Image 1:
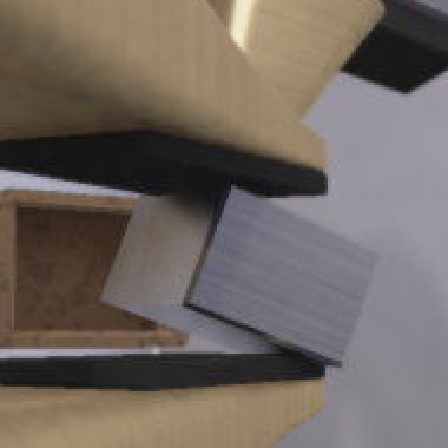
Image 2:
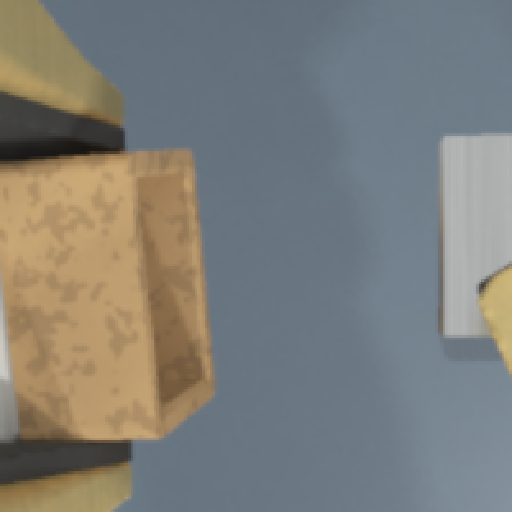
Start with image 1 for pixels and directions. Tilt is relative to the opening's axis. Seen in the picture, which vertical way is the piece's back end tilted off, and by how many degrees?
Down, 1.7°
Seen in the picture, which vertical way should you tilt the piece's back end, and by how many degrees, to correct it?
Up, 1.7°
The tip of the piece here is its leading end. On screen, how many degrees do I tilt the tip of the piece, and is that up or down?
1.7°, down
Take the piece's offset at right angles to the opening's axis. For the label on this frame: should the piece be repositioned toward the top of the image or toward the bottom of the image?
Top
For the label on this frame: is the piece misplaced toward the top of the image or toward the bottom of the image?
Bottom
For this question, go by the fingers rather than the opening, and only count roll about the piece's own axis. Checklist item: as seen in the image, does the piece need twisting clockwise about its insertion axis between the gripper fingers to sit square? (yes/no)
No
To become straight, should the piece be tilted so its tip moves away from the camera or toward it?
It should be tilted so its tip moves toward the camera.
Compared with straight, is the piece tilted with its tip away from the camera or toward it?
It's tilted with its tip away from the camera.
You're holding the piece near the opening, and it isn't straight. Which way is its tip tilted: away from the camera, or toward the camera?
away
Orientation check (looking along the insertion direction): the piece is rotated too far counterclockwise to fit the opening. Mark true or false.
False
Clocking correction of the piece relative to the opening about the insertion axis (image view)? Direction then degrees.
CCW 19.5 deg
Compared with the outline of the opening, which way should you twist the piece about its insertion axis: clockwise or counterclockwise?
Twist it counterclockwise.
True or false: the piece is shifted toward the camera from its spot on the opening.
False
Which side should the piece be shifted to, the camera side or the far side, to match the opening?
The camera side, 1.2 mm.
